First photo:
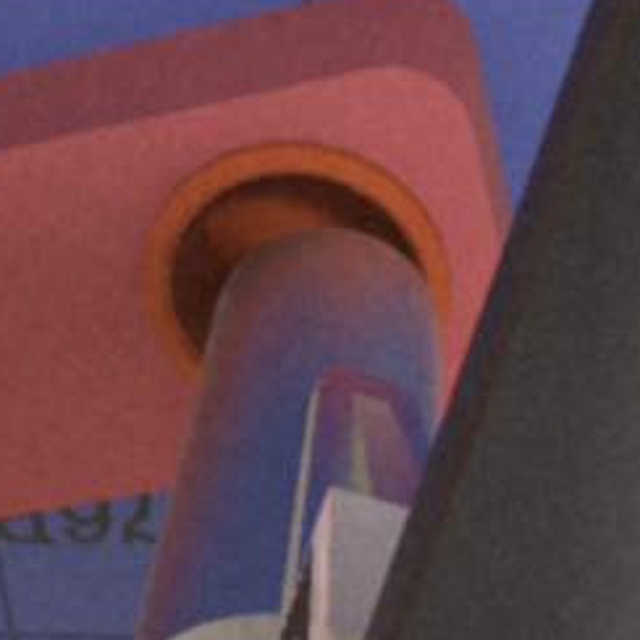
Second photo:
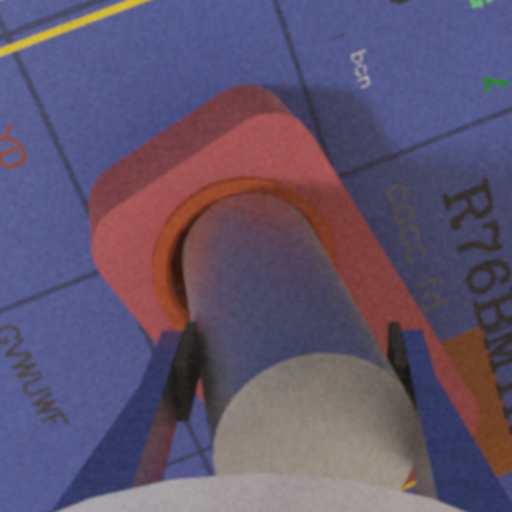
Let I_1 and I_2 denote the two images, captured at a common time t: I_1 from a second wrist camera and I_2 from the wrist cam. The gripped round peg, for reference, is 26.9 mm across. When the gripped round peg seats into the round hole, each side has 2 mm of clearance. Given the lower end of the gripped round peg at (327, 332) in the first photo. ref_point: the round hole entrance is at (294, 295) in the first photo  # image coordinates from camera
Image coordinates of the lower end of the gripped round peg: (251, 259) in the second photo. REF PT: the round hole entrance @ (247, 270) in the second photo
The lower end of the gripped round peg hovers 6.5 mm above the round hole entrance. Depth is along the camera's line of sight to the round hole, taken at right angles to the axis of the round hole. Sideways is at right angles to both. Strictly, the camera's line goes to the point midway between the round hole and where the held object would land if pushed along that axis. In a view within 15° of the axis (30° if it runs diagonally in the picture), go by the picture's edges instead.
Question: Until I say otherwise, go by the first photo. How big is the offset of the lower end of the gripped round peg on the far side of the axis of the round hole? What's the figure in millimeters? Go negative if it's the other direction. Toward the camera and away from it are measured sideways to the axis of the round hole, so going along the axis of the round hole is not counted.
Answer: 0
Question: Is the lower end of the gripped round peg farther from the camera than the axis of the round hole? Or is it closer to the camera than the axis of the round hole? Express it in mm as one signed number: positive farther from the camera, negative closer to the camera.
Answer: 0
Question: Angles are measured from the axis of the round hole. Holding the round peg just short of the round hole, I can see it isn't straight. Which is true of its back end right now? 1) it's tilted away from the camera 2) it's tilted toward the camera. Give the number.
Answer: 2
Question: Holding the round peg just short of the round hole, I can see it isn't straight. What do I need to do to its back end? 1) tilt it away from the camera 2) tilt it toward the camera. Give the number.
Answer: 1
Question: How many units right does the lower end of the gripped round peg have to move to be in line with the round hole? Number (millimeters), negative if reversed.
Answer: -5
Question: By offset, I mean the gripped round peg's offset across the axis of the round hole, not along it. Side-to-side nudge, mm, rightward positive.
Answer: -5 mm
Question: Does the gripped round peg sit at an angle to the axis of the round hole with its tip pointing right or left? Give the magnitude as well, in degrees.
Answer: 1.2° left
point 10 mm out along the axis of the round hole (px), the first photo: (286, 336)
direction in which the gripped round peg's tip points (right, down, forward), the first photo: [0.04, -0.55, 0.83]
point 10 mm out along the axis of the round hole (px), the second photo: (255, 288)
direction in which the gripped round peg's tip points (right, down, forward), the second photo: [-0.17, -0.39, 0.90]
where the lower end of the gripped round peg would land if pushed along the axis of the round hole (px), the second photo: (245, 248)
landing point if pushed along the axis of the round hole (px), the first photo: (331, 306)
